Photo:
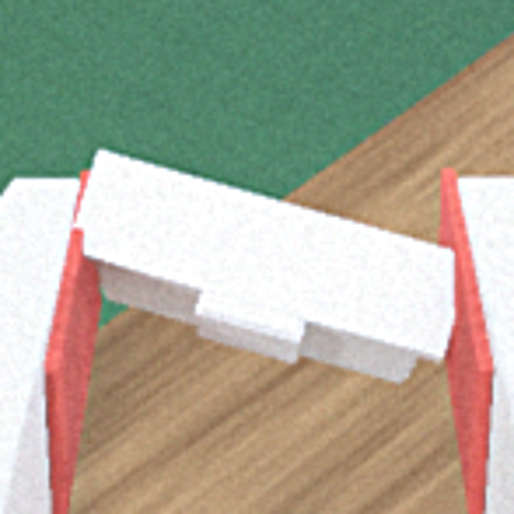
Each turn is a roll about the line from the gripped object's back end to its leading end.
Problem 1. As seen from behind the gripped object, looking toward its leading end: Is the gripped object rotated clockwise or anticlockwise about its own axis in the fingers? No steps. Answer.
clockwise
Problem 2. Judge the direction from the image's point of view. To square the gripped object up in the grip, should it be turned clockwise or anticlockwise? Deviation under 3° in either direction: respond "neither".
anticlockwise
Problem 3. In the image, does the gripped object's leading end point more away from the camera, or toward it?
away
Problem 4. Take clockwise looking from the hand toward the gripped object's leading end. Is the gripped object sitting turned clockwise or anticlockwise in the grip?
clockwise
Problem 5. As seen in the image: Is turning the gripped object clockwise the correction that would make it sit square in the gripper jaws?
no
